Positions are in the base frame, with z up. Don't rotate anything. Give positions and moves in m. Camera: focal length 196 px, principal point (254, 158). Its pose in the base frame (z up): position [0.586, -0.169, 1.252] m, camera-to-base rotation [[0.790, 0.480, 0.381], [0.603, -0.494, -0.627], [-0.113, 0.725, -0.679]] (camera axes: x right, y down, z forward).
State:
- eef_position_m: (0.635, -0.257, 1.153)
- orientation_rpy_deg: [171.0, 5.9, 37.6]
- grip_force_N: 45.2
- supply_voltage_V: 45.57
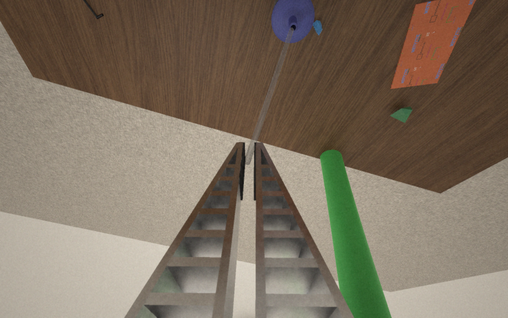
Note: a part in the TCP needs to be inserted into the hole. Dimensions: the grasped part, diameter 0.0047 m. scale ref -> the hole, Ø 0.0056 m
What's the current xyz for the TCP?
(0.635, -0.257, 1.153)
